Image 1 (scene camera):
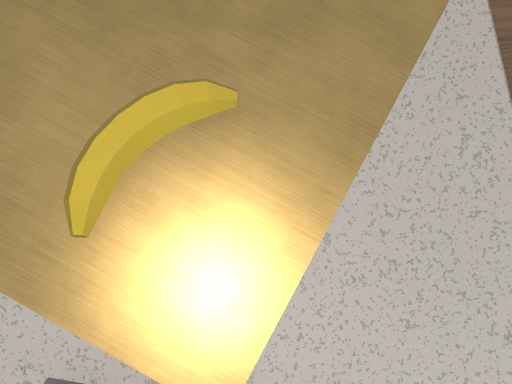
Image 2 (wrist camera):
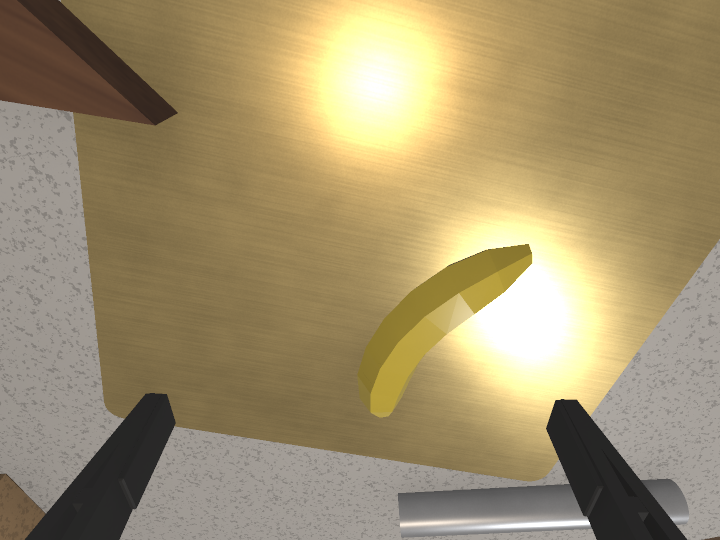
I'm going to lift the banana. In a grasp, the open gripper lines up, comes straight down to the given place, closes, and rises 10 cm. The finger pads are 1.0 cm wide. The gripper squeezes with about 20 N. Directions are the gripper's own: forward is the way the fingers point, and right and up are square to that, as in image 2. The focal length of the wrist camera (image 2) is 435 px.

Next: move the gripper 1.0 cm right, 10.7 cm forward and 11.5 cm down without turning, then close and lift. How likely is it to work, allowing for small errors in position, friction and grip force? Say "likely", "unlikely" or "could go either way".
could go either way
